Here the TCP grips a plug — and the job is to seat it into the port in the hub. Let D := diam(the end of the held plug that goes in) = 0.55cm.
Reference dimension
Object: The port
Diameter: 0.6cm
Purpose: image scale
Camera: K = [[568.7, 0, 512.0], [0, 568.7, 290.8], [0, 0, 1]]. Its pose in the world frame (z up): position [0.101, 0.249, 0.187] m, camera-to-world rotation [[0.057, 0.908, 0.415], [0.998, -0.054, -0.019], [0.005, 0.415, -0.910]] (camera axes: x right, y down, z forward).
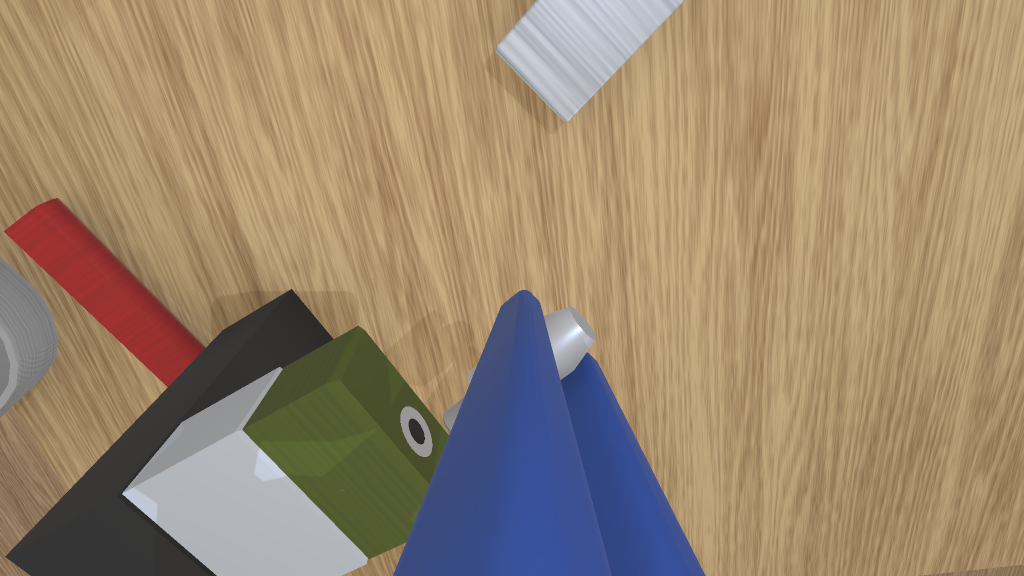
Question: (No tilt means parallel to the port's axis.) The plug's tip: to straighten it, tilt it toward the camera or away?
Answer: Toward, by 5°.

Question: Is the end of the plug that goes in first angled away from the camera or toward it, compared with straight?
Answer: away

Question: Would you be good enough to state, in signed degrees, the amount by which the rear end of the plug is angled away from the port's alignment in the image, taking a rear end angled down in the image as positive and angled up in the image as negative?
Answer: -10°

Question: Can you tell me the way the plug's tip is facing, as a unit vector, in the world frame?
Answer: [0.62, -0.78, 0.01]

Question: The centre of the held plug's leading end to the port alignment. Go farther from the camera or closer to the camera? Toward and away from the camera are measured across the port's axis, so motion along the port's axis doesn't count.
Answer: farther

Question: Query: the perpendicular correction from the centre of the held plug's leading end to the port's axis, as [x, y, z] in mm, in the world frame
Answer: [-0.8, -0.4, -2.1]

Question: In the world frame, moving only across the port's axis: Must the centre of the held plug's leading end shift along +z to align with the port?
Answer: no

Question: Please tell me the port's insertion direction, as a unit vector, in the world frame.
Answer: [0.46, -0.89, 0.00]

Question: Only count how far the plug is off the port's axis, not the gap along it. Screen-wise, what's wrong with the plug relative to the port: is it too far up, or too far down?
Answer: It's too far down on the screen.

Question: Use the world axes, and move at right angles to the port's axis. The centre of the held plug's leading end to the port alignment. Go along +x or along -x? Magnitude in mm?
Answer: -x, 0.8 mm
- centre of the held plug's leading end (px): (449, 424)
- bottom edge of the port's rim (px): (422, 444)
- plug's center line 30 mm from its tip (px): (560, 339)
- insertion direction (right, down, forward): [-0.86, 0.47, 0.21]
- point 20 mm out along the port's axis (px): (496, 391)
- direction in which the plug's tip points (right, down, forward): [-0.75, 0.61, 0.26]
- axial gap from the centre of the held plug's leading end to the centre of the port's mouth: 8.1 mm
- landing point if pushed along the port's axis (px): (417, 440)
